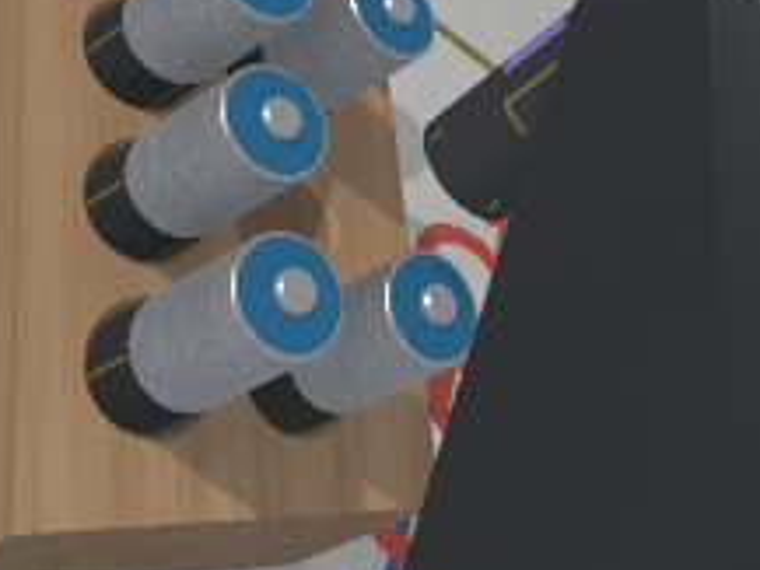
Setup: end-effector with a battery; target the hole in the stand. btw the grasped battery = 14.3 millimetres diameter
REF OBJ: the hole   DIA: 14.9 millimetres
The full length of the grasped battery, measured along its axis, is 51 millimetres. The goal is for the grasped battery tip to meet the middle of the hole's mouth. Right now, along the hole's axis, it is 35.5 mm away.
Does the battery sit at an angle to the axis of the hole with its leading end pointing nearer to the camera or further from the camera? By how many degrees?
10° nearer
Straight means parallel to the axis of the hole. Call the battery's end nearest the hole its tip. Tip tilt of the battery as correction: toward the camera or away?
As correction, the tip should be tilted 10° away from the camera.
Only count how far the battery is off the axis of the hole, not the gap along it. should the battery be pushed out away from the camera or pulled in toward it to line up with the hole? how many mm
pushed out away from the camera, 6.7 mm
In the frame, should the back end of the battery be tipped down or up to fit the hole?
down
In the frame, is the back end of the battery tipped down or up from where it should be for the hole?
up
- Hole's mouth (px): (288, 220)
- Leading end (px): (466, 170)
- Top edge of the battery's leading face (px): (430, 121)
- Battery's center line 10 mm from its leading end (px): (529, 122)
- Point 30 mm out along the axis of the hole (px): (444, 131)
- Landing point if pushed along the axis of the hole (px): (272, 276)
